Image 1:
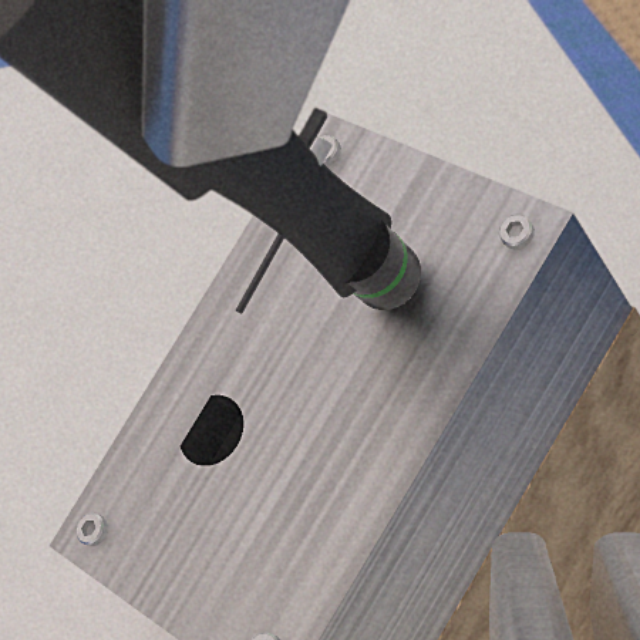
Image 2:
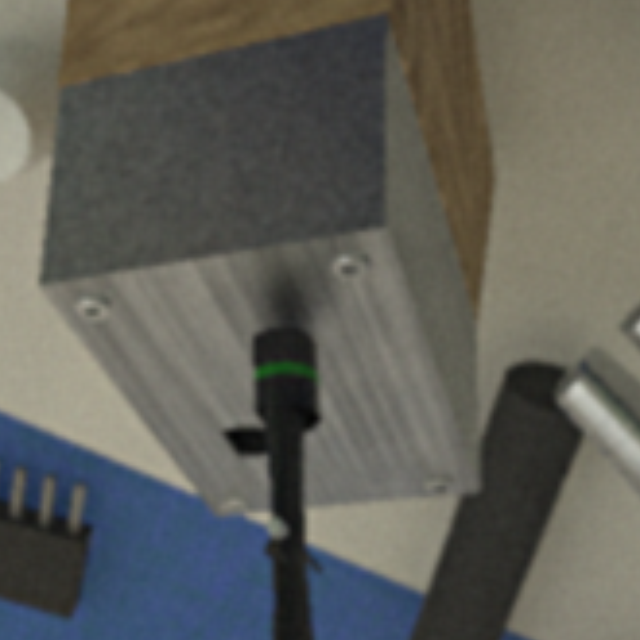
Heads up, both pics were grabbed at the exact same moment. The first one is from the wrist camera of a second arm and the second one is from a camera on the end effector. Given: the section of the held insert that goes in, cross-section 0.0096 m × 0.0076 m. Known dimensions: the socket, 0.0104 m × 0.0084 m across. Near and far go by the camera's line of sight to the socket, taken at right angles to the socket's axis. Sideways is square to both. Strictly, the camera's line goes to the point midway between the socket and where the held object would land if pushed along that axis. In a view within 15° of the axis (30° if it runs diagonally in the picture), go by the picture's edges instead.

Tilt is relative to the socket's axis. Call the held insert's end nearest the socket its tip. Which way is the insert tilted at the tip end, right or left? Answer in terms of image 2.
Left
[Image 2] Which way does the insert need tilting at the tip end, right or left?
Right
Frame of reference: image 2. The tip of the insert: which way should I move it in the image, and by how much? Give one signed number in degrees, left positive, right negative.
-4°
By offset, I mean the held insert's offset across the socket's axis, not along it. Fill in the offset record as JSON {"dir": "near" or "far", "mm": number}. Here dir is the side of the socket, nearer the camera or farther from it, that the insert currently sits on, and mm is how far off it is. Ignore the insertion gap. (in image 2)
{"dir": "near", "mm": 32.6}
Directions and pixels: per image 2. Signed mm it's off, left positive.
-4.0 mm
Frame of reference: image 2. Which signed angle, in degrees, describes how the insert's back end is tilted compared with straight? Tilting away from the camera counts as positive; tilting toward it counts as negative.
+2°
